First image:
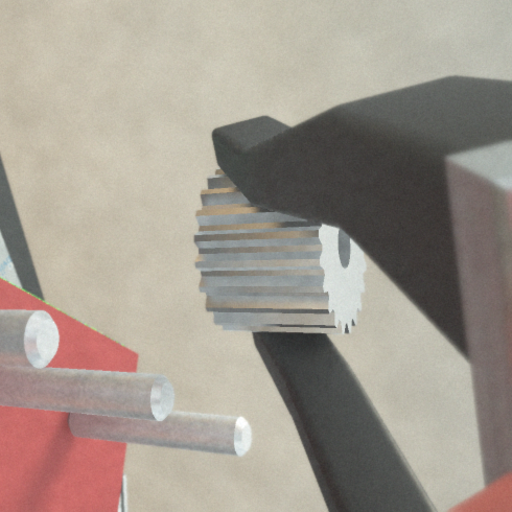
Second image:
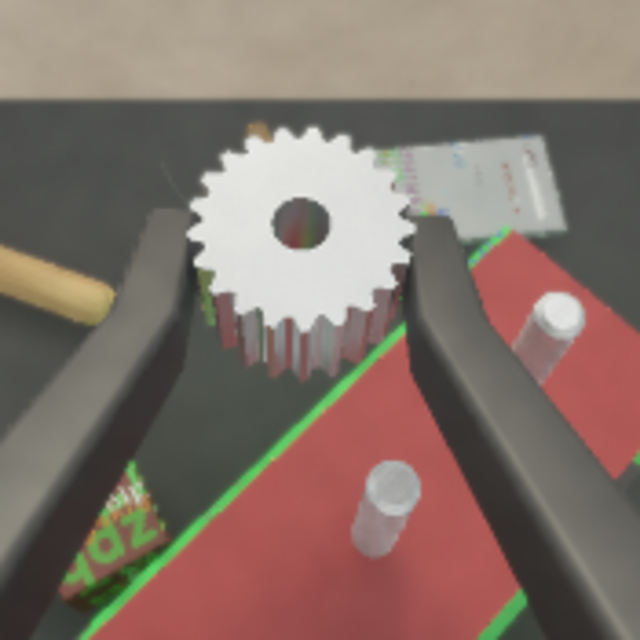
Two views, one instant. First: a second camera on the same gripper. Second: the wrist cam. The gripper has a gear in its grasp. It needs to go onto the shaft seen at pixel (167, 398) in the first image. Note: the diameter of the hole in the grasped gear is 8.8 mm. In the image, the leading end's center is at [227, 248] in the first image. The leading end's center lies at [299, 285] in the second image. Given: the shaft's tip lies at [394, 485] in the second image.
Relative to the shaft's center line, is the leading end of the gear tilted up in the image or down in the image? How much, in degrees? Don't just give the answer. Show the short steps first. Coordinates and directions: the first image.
Leading end at [227, 248]
20 mm back along its center line: [328, 245]
If it were straight, that would be at [328, 245]
The difference has a component of 0.2 px down in the image
At about 5.27 px/mm, that's 0.2 / 5.27 = 0.0 mm
Its back end leans asin(0.0 / 20) = 0° that way
=> 0°
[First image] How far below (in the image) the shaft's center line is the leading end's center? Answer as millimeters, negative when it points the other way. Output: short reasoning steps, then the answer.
Leading end at [227, 248], shaft at [167, 398]
Gap along the axis ≈ 3.5 mm
Pushed straight on, it lands at [211, 249]
Its miss has a component of 149.1 px up in the image
Scale that way ≈ 5.18 px/mm
Offset = 149.1 / 5.18 = 28.8 mm
=> -28.8
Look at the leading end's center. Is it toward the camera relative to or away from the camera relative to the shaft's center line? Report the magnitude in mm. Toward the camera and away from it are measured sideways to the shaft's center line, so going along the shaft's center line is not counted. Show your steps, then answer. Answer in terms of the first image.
The first image: leading end at [227, 248], shaft at [167, 398]
The second image: leading end at [299, 285], shaft at [394, 485]
Let g be the gap along the axis, d the offset away from the first image's camera, and s the offset downward in the first image
s ≈ -28.8 mm
In the first image it looks 10.6 mm out along the axis: 0.9 g + 0.43 d + 0.04 s = 10.6
In the second image it looks 23.0 mm out along the axis: 0.23 g + 0.97 d - 0.08 s = 23.0
Solving: g = 3.2 mm, d = 20.6 mm
=> Away, 20.6 mm
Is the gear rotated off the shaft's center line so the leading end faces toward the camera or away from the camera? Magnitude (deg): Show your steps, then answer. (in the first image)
If it were straight, the gear would be seen about 68° from end-on
It's seen about 69° from end-on
Its back end leans 69 - 68 = 1° away from the camera, so its leading end points toward the camera
=> Toward, 1°
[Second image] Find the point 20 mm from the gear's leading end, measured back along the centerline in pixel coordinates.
[301, 232]
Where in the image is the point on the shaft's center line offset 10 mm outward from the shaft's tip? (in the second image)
[400, 470]
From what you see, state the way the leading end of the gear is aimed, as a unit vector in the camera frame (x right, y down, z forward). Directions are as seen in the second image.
[0.00, 0.46, 0.89]
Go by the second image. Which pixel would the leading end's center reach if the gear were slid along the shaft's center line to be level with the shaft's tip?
[299, 293]
